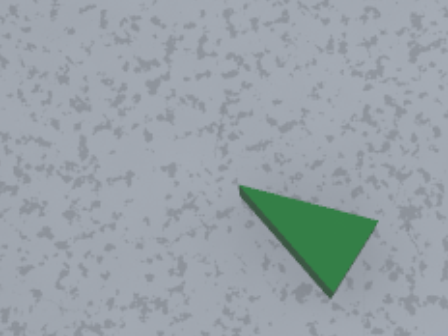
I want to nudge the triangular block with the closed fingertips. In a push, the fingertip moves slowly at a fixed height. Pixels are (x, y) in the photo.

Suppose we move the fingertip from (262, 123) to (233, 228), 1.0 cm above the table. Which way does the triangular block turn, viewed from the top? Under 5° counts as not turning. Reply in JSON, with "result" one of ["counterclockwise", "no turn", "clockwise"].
{"result": "counterclockwise"}
